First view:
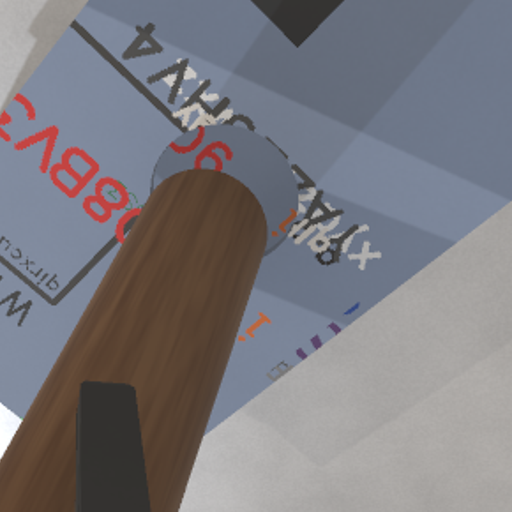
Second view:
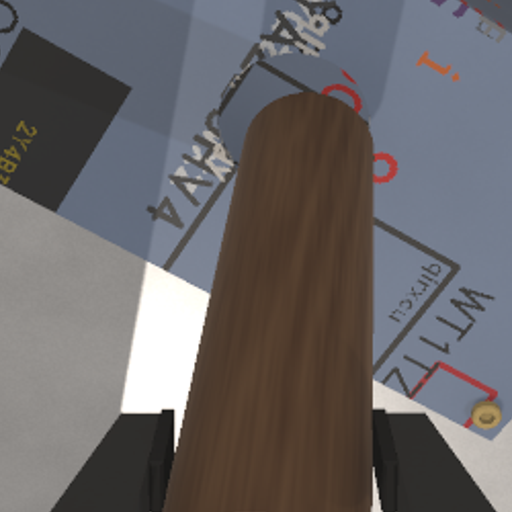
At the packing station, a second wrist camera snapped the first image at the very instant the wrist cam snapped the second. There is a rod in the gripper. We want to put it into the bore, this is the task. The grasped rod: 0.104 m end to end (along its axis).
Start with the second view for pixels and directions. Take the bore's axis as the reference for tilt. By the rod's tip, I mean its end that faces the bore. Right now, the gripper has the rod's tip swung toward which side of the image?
Right
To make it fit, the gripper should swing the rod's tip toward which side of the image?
Left
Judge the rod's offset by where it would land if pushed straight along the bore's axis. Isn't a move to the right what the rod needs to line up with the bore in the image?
No
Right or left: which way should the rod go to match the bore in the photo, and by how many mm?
Left, 3 mm
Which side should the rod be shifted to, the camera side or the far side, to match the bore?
The camera side, 2 mm.
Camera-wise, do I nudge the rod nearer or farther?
nearer
